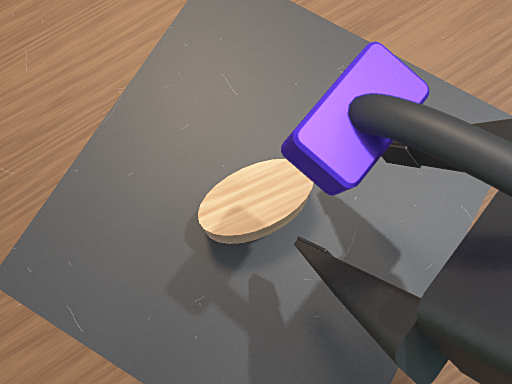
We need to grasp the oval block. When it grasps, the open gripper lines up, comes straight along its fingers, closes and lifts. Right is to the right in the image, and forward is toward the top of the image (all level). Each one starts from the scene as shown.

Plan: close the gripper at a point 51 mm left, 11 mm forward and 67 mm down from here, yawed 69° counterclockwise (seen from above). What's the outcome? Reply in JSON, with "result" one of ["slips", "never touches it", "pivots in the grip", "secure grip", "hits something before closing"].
{"result": "secure grip"}

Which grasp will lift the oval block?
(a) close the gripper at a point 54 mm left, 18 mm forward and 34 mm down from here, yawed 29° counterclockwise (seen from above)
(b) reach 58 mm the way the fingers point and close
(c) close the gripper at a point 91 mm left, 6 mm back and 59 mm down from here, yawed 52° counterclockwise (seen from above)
(c)

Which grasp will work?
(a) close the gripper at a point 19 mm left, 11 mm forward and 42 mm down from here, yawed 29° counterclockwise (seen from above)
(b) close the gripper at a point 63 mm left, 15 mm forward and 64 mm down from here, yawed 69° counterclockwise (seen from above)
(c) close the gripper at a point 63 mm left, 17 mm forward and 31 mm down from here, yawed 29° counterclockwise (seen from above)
(b)

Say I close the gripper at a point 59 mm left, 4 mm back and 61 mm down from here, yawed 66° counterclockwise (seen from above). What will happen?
It's held firmly, and lifts cleanly.

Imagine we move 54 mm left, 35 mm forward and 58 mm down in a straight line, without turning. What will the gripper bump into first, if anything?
The oval block

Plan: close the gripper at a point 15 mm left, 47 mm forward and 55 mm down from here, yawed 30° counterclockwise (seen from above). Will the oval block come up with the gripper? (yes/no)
no
